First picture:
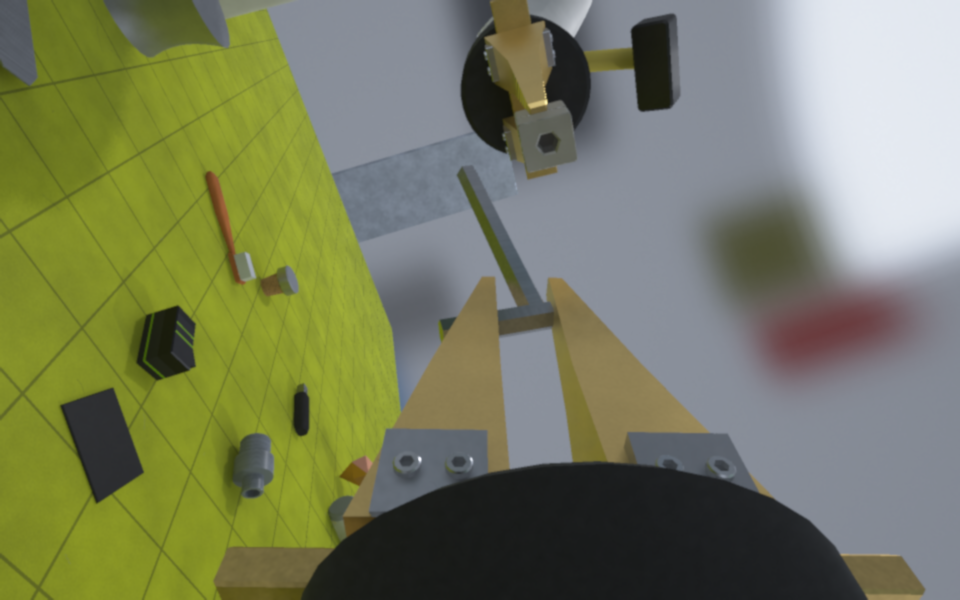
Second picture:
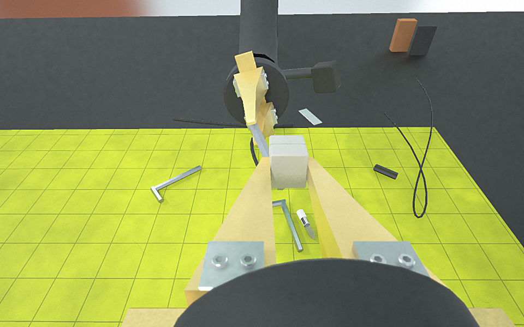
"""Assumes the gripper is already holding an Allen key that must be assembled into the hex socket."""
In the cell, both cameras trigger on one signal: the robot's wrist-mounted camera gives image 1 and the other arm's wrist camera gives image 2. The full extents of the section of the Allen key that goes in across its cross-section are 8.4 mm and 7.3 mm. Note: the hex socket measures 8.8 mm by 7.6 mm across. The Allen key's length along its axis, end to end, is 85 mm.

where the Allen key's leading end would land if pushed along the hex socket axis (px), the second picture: [282, 196]
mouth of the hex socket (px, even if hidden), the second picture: [285, 151]
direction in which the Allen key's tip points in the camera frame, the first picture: [-0.27, -0.68, 0.68]
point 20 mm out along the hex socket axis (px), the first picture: [554, 158]
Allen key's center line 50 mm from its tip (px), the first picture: [504, 251]

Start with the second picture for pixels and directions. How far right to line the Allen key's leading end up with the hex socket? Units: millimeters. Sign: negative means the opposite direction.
5

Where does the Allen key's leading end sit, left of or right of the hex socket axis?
left
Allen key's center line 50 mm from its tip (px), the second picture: [261, 143]
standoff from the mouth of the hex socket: 11 mm
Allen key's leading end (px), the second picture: [281, 187]
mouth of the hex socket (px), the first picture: [548, 143]
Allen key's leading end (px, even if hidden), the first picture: [466, 173]
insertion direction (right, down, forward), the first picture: [0.00, -0.52, 0.85]
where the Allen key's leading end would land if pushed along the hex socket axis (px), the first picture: [467, 164]

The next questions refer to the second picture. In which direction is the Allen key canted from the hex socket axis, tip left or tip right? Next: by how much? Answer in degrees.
right, 14°

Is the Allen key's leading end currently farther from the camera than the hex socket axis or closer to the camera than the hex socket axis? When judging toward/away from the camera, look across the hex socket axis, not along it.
farther

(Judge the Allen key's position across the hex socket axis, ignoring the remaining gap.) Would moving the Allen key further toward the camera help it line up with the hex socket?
Yes

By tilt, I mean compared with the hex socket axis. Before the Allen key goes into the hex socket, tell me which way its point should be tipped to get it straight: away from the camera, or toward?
Toward

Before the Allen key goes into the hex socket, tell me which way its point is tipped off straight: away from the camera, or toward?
Away

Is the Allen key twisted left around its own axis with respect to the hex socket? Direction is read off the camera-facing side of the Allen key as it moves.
yes

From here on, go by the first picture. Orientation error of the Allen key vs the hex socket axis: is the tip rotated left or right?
left
